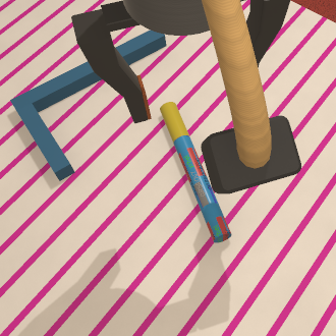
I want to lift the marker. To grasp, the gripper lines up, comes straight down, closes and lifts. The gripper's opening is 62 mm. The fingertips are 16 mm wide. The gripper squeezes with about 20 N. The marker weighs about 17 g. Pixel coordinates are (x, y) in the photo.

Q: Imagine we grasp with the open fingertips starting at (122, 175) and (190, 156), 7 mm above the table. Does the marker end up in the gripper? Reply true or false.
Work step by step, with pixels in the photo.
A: Way in: a finger hits the marker at (192, 158).
Answer: false
